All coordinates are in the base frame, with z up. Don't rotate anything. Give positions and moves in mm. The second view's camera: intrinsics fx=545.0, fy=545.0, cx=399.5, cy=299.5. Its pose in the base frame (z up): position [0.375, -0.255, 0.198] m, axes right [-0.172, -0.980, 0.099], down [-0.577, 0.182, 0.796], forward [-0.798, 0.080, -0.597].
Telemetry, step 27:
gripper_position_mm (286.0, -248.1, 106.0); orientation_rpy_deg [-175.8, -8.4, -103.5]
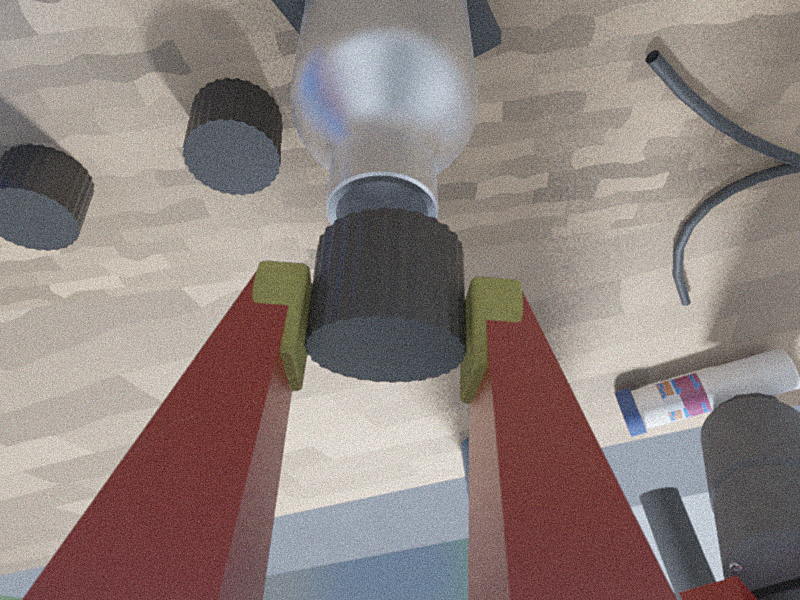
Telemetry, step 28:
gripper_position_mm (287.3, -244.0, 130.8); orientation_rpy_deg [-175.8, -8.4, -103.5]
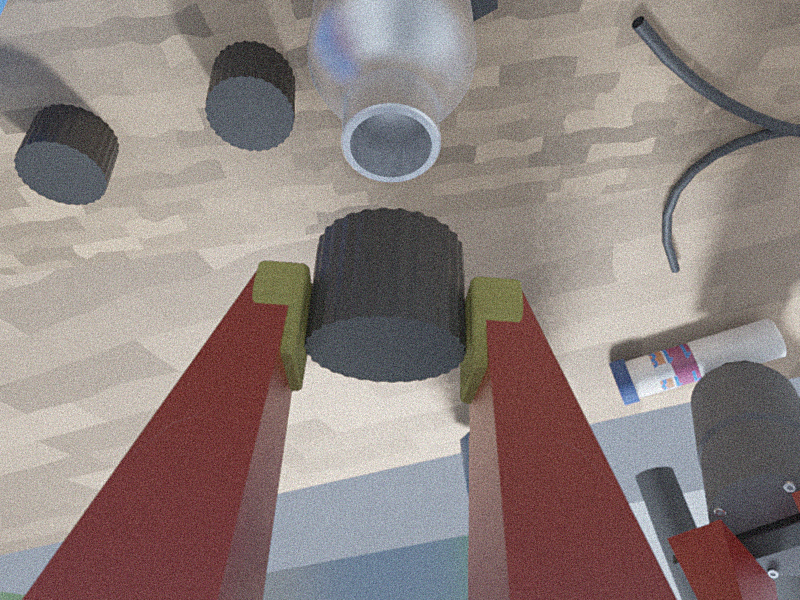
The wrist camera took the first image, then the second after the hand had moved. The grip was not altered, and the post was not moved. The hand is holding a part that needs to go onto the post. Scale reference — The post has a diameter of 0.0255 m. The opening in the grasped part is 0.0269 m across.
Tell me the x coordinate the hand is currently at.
287.3
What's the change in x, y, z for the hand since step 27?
(1.3, 4.1, 24.8)
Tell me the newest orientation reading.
[-175.8, -8.4, -103.5]
